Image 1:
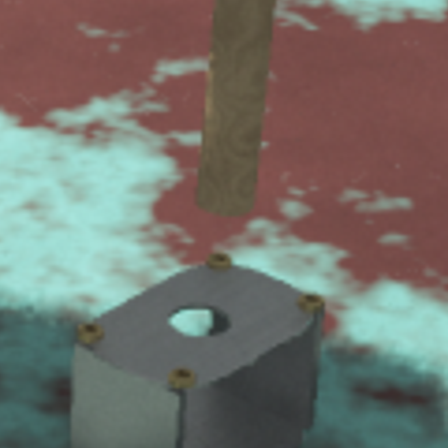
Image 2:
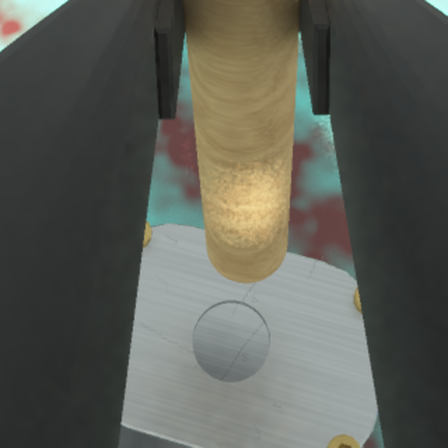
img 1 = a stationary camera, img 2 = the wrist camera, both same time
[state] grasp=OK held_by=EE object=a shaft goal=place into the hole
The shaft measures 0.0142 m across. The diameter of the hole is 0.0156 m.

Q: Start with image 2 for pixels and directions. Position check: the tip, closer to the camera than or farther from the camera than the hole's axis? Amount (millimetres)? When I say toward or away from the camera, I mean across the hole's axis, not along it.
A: 5.0 mm farther
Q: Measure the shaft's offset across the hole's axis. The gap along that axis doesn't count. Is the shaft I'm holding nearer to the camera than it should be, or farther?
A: It's farther than it should be.
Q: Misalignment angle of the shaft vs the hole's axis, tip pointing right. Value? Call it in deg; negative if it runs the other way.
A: 4
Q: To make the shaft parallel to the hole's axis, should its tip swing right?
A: no
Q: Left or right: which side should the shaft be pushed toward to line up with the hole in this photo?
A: left
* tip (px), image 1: (224, 203)
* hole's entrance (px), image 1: (200, 320)
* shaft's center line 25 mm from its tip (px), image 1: (234, 108)
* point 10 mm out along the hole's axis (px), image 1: (202, 285)
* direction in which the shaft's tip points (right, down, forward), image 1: [-0.05, 0.91, 0.40]
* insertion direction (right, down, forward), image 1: [-0.01, 0.89, 0.45]
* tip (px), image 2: (246, 242)
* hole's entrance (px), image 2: (231, 340)
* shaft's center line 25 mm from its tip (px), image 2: (245, 174)
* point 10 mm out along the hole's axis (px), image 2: (233, 322)
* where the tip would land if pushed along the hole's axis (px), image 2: (237, 315)
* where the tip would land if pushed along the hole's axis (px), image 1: (216, 327)
